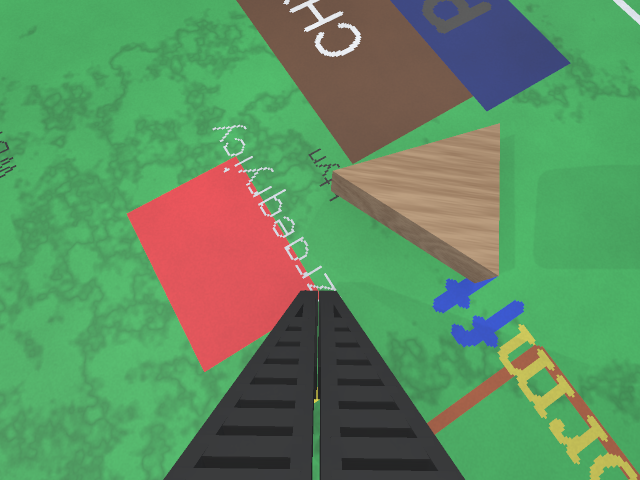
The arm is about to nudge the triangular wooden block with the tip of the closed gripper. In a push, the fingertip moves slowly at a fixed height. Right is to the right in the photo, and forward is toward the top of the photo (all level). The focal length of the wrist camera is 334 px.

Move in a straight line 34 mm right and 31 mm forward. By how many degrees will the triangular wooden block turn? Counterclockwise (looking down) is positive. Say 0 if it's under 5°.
0

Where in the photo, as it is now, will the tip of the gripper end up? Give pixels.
[422, 210]

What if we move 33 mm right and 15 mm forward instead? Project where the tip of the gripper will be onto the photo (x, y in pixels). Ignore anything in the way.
[421, 259]
